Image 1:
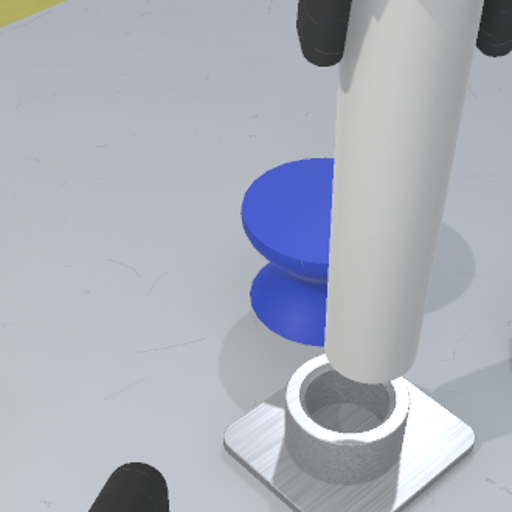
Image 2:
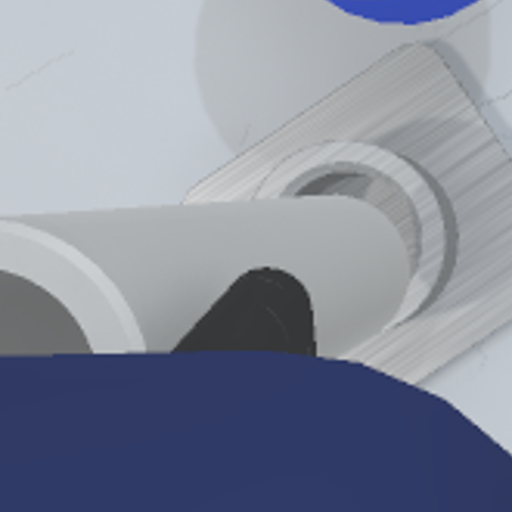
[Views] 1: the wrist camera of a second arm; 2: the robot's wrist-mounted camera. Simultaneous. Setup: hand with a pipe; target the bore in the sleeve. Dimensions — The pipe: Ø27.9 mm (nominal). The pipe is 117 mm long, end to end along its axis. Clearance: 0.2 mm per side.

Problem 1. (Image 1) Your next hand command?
Swing the pipe's rear end 3.1 degrees away from the camera, pivoting on its tip. Shift the pipe 5.5 mm left and 4.1 mm away from the camera. Then guide it straight in.
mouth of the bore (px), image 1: [347, 395]
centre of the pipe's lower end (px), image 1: [370, 347]
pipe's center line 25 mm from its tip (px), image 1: [378, 287]
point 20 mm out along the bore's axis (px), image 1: [352, 352]
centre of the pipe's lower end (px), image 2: [333, 270]
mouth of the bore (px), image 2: [344, 239]
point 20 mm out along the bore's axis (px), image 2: [320, 240]
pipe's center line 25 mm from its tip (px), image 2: [294, 283]
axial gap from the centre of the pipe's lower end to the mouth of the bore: 27.1 mm
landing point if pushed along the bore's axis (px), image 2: [364, 266]
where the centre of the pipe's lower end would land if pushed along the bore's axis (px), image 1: [363, 406]
